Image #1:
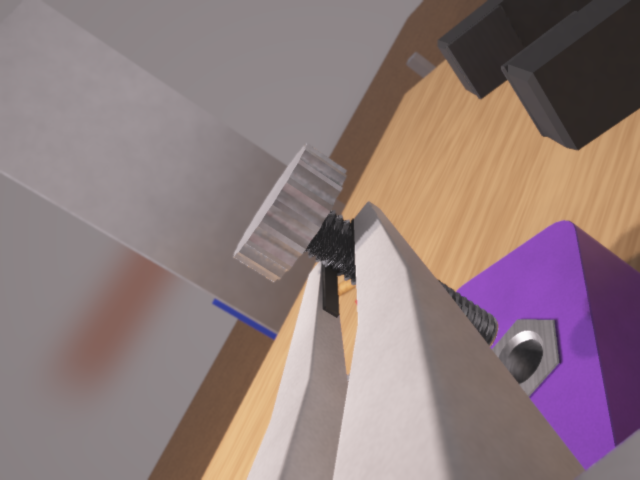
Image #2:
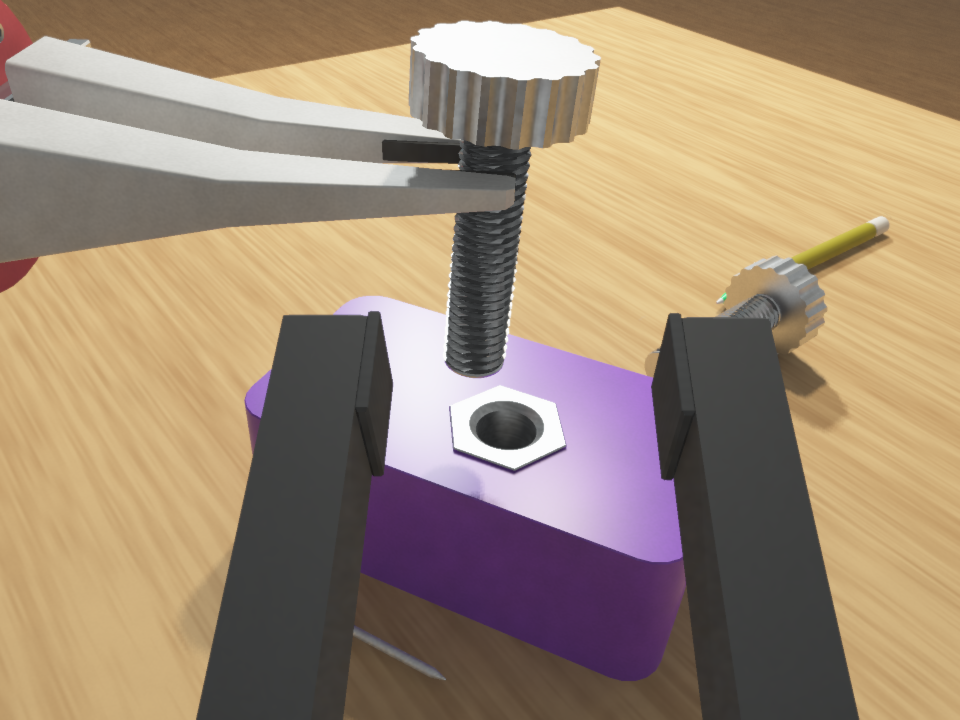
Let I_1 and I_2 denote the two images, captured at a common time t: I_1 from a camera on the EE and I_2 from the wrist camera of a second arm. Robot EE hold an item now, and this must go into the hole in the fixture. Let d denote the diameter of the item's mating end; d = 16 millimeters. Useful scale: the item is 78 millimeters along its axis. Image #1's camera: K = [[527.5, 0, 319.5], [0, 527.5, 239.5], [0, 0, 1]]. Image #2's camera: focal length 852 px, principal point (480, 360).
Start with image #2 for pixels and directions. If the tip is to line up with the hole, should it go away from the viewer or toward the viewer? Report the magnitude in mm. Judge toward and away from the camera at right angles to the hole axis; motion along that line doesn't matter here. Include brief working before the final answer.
Image #2: tip at (473, 361), hole at (506, 424)
Image #1: tip at (481, 337), hole at (519, 358)
Let g be the gap along the axis, d the offset away from image #2's camera, and s the offset to the right in image #2
s ≈ -9.9 mm
In image #2 it looks 15.3 mm out along the axis: 0.76 g + 0.65 d + 0.02 s = 15.3
In image #1 it looks 1.1 mm across the axis (down is positive): 0.94 d - 0.34 s = 1.1
Solving: g = 22.5 mm, d = -2.4 mm
Answer: away, 2.4 mm
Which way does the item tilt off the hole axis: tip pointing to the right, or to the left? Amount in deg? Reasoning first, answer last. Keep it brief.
Tip at (473, 361)
50 mm back along its center line: (492, 179)
If it were straight, that would be at (483, 180)
The difference has a component of 8.8 px to the right
At about 4.52 px/mm, that's 8.8 / 4.52 = 1.9 mm
Its rear end leans asin(1.9 / 50) = 2° that way, so its tip points to the left
Answer: left, 2°
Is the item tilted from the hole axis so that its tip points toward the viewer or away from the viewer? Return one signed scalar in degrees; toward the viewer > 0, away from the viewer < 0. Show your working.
If it were straight, the item would be seen about 53° from end-on
It's seen about 54° from end-on
Its rear end leans 54 - 53 = 1° away from the viewer, so its tip points toward the viewer
Answer: +1
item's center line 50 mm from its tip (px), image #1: (351, 252)
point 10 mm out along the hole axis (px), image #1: (497, 343)
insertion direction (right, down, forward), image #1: [0.82, 0.53, 0.22]
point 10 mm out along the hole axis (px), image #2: (509, 396)
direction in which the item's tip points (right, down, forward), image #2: [-0.09, 0.80, 0.59]
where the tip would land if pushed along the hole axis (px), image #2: (469, 427)
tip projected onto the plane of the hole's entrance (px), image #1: (534, 372)
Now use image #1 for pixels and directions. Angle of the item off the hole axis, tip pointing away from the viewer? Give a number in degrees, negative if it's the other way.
-2
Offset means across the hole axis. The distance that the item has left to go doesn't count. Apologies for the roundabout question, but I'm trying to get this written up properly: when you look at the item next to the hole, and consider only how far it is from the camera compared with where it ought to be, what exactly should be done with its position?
Move it farther from the camera
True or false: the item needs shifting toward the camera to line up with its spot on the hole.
False
